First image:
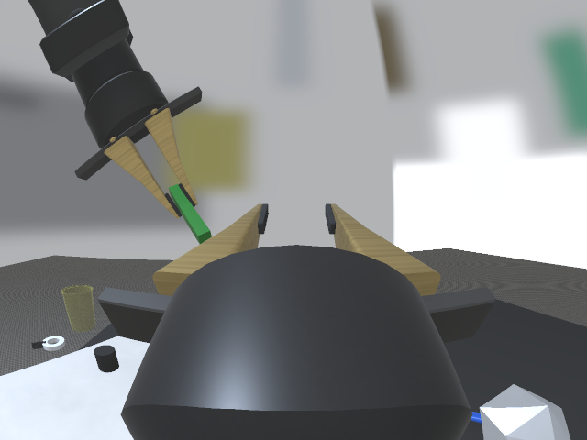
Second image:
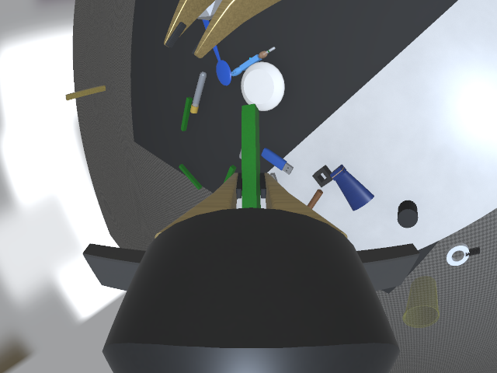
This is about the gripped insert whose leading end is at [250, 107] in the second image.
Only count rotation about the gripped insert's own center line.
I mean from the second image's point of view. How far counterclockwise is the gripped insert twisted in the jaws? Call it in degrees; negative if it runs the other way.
18
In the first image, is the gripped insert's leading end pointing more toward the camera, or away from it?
toward
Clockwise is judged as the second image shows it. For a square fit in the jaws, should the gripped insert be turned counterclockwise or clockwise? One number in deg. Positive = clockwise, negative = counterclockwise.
18
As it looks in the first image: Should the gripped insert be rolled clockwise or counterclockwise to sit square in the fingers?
counterclockwise
